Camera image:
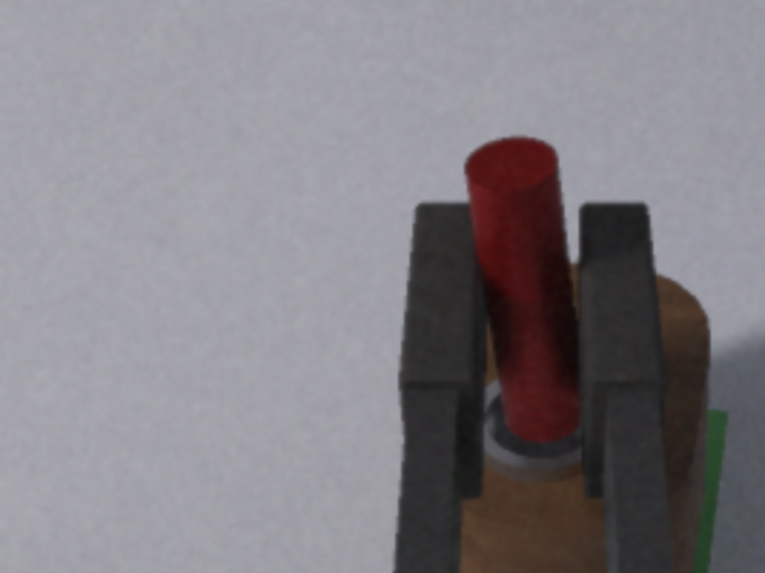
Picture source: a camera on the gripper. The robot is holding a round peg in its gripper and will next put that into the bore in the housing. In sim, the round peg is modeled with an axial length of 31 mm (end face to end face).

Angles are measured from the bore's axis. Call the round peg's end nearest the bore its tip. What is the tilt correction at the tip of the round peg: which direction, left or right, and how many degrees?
Left, 3°

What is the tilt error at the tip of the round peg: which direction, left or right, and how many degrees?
Right, 3°

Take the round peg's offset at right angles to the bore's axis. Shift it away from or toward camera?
Away

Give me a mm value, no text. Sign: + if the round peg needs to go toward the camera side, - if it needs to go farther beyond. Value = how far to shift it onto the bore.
-4.4
